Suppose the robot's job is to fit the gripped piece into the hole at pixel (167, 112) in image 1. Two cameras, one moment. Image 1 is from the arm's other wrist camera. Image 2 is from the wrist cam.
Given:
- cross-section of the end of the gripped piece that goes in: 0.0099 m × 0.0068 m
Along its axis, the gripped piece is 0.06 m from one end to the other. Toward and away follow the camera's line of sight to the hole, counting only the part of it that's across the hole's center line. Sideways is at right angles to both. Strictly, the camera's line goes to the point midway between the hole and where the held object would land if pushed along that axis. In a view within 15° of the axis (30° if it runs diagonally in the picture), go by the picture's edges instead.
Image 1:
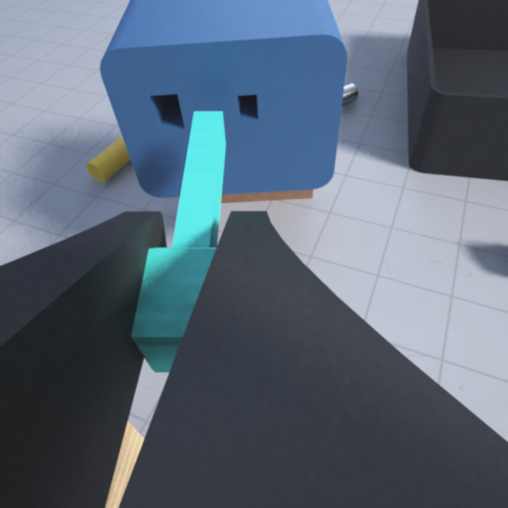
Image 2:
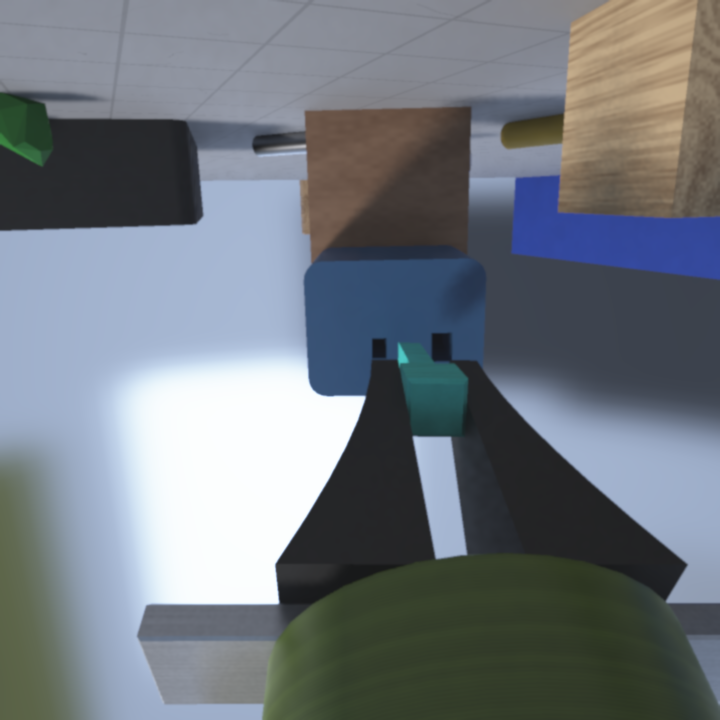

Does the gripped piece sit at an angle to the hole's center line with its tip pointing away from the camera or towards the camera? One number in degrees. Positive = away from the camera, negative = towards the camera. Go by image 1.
-4.9

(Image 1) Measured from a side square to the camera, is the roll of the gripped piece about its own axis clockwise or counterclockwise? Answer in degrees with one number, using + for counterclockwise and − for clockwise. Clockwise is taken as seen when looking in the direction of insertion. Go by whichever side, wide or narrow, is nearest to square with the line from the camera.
11.8

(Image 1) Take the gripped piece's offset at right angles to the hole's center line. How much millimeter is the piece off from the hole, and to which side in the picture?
11.2 mm to the right

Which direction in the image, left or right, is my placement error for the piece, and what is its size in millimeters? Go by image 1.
Right, 11.2 mm

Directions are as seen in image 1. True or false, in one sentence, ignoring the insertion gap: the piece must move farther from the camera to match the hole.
True, it must move farther from the camera.
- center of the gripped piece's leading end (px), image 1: (210, 128)
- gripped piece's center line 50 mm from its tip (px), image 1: (189, 306)
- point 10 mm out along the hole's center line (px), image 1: (163, 134)
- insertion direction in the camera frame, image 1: [-0.02, -0.77, 0.64]
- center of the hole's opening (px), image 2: (441, 347)
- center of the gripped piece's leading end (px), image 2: (408, 357)
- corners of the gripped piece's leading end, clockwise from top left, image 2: (398, 342), (419, 342), (418, 372), (397, 372)
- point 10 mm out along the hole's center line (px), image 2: (445, 355)
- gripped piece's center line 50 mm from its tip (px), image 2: (430, 397)
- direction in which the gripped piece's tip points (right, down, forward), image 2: [-0.02, -0.20, 0.98]
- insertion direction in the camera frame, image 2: [0.01, -0.27, 0.96]
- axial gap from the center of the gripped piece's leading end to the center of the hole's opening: 9.7 mm
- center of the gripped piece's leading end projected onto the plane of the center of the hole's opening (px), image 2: (406, 349)
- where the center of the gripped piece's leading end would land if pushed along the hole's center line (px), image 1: (212, 107)
